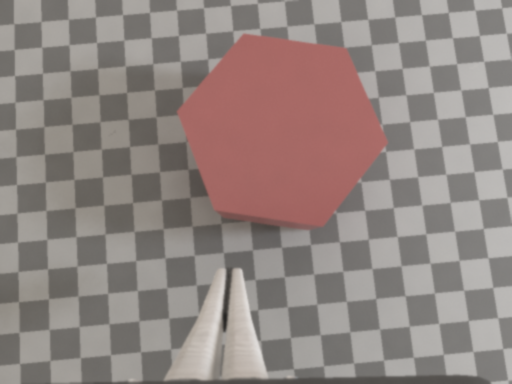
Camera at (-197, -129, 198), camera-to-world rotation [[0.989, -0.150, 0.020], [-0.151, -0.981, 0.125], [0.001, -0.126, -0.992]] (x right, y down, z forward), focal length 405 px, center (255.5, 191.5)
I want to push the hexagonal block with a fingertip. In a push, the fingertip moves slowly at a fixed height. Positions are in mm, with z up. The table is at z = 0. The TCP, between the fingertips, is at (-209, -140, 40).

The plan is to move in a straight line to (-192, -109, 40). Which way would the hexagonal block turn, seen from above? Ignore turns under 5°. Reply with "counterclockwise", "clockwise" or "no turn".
no turn
